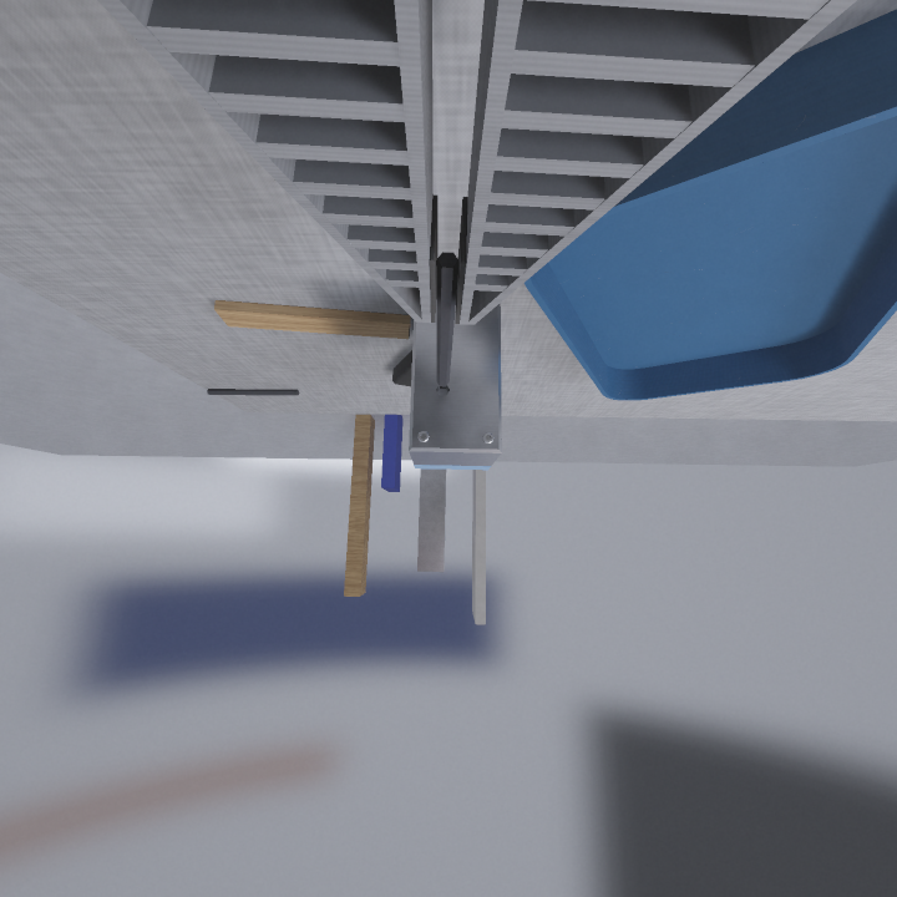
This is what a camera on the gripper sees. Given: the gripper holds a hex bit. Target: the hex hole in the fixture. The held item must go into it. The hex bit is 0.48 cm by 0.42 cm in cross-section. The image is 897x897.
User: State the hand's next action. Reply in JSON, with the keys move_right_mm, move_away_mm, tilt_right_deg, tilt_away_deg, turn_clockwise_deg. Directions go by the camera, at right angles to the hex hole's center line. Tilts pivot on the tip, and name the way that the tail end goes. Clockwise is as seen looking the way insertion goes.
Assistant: {"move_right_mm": 0.1, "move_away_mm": -0.2, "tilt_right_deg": 0, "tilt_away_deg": -1, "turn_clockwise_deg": -1}

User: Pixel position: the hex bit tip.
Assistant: (442, 381)

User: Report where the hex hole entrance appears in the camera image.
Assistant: (442, 389)

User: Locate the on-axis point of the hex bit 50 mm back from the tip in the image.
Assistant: (445, 310)

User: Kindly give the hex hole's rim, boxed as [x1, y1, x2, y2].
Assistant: [436, 384, 449, 395]

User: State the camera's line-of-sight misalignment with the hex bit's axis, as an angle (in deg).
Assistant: 21°

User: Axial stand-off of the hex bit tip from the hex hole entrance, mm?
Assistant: 8.7 mm

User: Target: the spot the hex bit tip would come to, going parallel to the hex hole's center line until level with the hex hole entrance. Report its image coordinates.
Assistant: (442, 389)
